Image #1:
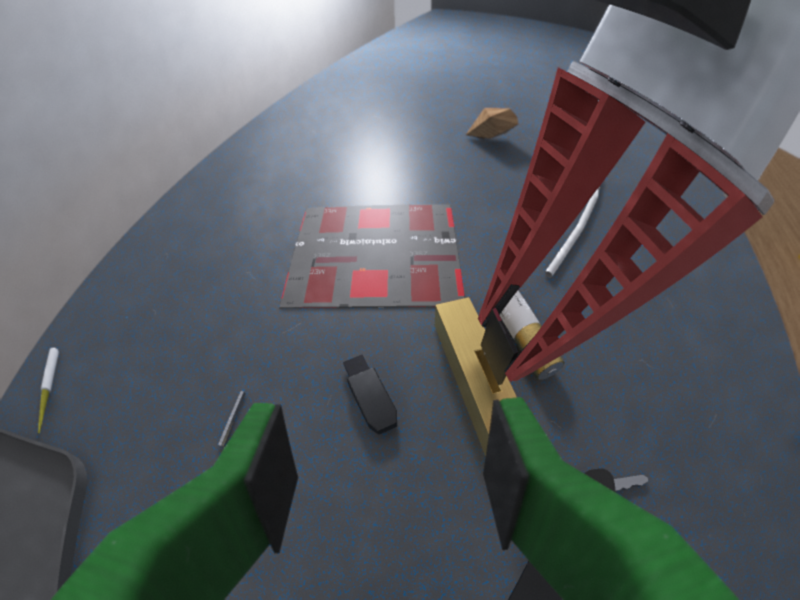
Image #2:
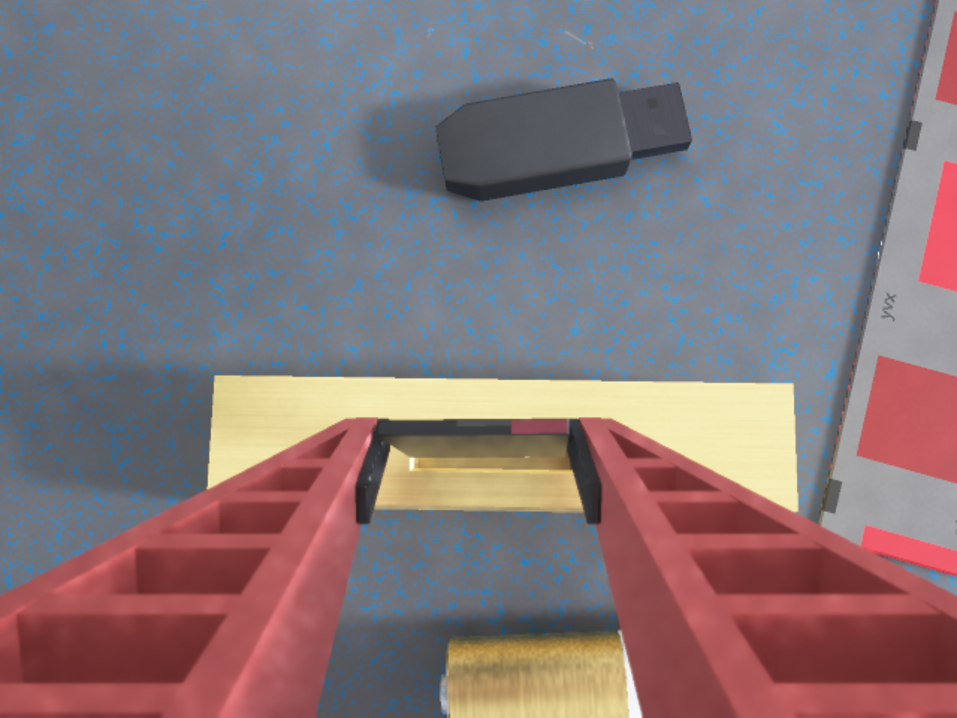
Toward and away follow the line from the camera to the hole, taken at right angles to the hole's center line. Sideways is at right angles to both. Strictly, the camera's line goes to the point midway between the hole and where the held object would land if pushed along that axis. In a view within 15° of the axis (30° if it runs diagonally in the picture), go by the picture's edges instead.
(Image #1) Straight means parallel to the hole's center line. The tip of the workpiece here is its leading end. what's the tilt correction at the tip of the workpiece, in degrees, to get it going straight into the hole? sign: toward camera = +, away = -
+2°

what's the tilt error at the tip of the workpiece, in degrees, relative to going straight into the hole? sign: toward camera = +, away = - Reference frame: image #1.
-2°

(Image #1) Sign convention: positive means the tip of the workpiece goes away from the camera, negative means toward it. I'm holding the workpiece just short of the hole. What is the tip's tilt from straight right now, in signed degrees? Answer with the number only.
2

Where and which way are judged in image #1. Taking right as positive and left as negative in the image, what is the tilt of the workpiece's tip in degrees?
-2°

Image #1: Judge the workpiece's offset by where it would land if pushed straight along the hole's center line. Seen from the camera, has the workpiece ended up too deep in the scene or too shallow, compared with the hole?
Too shallow

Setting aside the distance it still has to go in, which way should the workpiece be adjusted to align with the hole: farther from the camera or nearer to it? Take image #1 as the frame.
Farther

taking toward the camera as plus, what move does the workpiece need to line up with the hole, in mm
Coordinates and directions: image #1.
-0.8 mm
